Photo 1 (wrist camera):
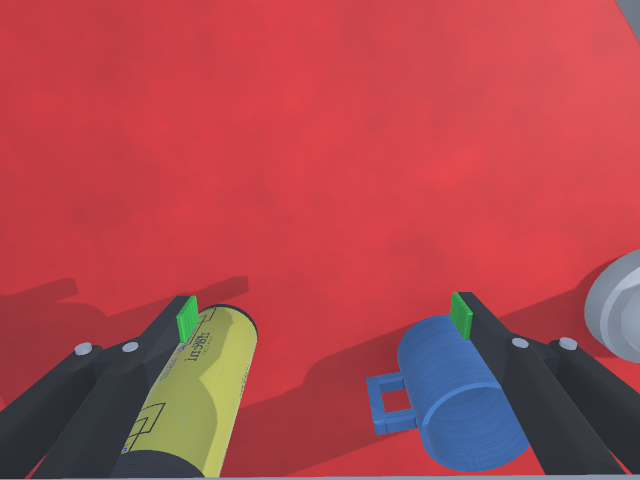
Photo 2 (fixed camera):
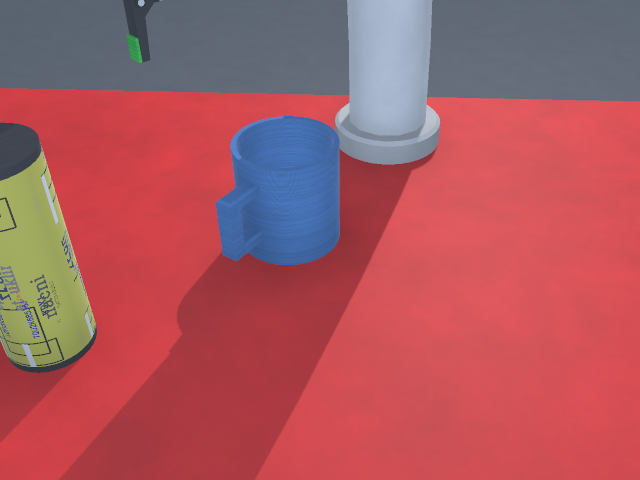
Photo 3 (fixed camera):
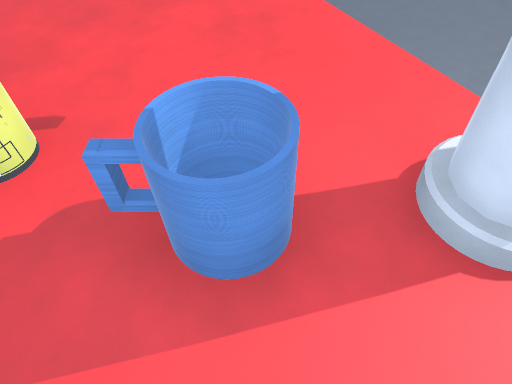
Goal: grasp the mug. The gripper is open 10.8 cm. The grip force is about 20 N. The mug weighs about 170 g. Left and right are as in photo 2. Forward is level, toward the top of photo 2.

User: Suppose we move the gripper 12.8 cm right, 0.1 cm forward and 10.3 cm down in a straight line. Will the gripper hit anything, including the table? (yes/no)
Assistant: no
